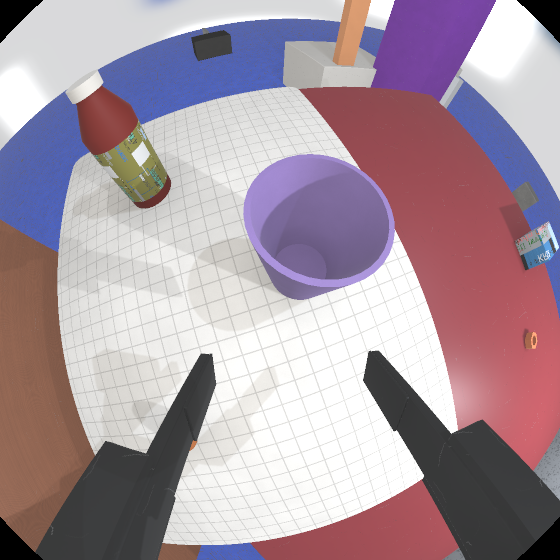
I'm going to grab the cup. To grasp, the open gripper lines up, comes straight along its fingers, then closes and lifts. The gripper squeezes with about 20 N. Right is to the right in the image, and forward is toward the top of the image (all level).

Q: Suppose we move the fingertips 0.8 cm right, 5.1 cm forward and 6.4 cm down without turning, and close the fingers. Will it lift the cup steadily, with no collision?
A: No.

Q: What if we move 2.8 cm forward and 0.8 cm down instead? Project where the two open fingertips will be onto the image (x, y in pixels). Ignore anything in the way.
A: (219, 314) and (358, 314)

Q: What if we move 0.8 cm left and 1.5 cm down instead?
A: (207, 365) and (343, 364)

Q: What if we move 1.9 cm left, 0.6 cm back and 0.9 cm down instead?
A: (186, 375) and (326, 378)

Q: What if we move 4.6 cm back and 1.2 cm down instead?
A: (222, 441) and (354, 437)

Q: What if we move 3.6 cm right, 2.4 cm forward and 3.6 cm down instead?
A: (282, 326) and (389, 322)

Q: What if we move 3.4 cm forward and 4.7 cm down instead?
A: (231, 312) and (338, 312)

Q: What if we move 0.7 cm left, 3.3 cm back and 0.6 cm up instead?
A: (201, 432) and (355, 430)

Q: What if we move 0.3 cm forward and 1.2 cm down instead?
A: (219, 361) and (357, 358)
